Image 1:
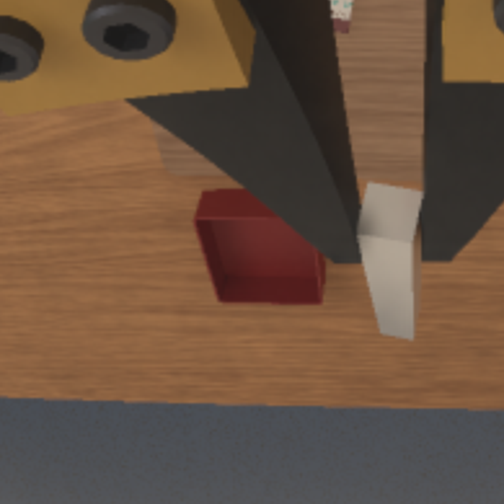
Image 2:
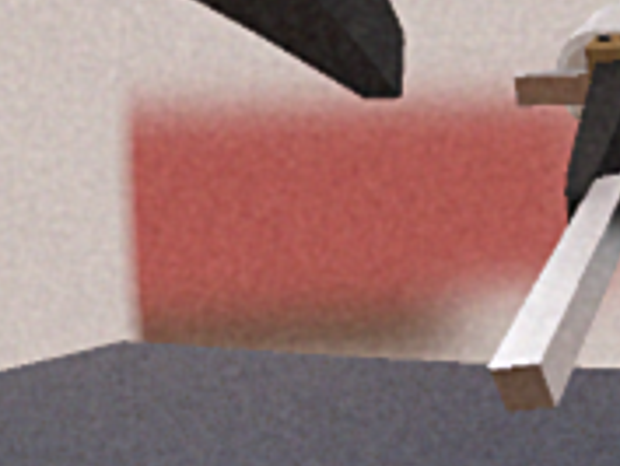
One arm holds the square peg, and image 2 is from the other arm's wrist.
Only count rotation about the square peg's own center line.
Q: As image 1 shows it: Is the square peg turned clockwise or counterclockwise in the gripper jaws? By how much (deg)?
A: Clockwise, 11°
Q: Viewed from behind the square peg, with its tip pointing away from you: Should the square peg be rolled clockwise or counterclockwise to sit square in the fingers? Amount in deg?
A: Counterclockwise, 11°
